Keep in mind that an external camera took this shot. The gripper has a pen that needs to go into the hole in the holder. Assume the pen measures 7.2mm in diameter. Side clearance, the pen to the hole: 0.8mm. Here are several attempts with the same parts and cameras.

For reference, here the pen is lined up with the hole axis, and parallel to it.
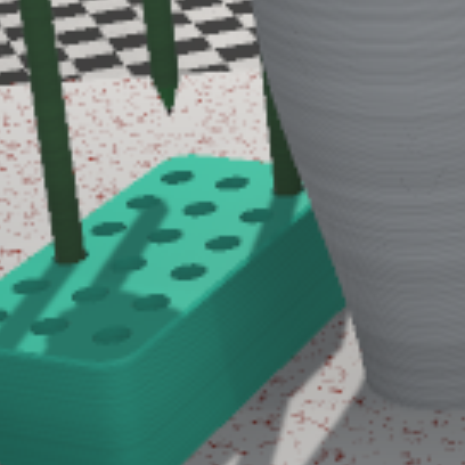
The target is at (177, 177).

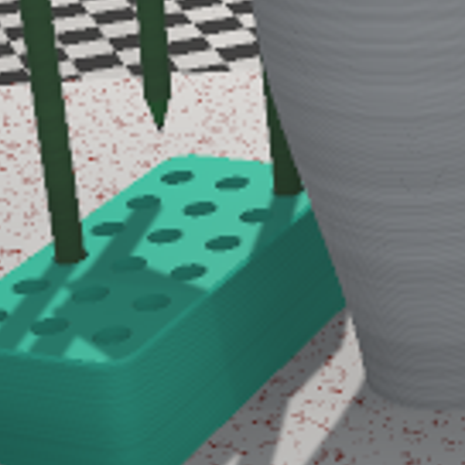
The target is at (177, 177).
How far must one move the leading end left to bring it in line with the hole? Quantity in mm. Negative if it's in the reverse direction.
-3.0
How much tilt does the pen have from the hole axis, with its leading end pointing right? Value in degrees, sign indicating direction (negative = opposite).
-2.5
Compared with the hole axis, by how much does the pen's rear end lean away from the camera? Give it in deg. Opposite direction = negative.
8.9

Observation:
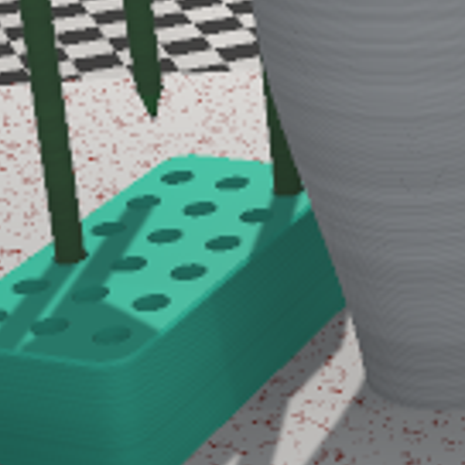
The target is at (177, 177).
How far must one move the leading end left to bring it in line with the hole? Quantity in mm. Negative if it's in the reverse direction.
-4.2
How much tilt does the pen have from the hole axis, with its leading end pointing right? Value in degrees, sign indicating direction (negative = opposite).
0.8
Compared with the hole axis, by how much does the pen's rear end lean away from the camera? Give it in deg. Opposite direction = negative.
-3.9

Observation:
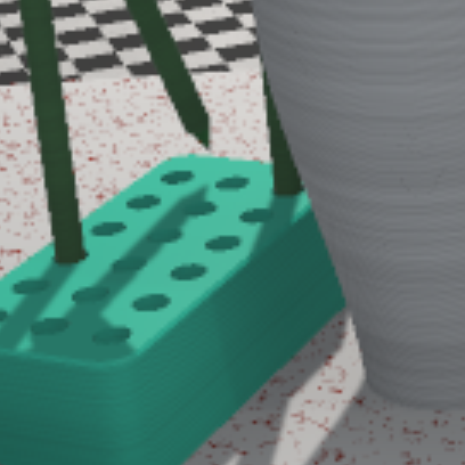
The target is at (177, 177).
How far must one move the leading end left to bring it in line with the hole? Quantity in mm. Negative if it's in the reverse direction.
9.1
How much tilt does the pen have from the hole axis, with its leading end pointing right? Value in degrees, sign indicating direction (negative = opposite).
14.6
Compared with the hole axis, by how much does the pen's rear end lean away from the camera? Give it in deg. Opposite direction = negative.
-15.0

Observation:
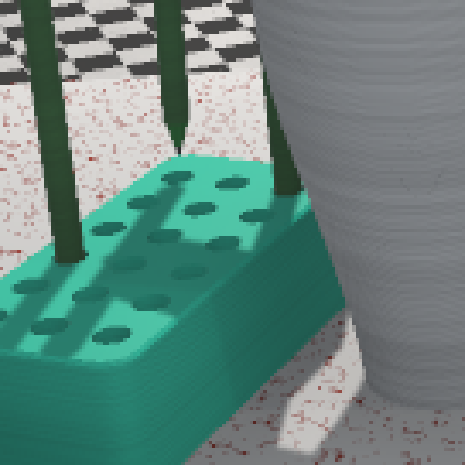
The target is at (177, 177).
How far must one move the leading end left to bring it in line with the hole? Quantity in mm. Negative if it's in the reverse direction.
1.1
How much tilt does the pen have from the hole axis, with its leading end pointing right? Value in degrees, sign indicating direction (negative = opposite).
-2.4
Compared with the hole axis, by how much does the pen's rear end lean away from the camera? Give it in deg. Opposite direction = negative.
9.7

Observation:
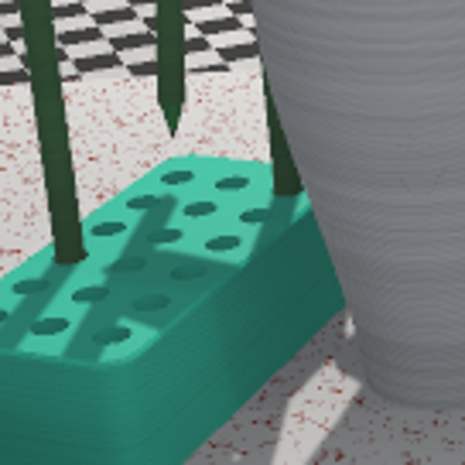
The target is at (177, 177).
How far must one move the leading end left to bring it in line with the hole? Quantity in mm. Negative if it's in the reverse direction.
0.1
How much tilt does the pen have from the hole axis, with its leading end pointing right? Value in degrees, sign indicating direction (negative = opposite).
-4.9
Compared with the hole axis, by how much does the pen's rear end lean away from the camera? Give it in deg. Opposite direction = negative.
10.1

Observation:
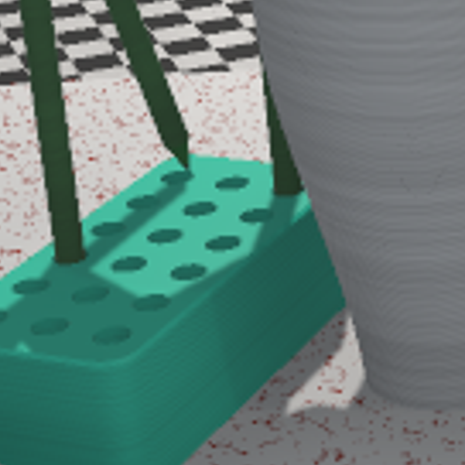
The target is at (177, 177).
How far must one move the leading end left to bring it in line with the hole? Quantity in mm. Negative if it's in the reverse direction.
3.1
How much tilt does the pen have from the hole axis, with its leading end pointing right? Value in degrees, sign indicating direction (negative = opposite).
13.7
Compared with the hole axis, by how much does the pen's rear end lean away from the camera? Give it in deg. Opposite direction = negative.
-1.4

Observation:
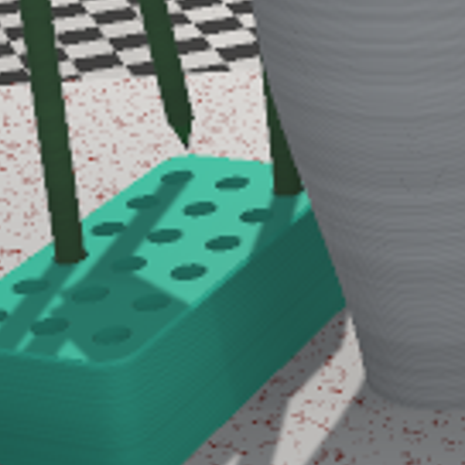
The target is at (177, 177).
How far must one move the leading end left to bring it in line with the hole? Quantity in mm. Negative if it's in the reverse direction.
3.5
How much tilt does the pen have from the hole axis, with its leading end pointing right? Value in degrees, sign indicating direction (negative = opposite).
5.7
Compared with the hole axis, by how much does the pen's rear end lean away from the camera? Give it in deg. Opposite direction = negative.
-7.5
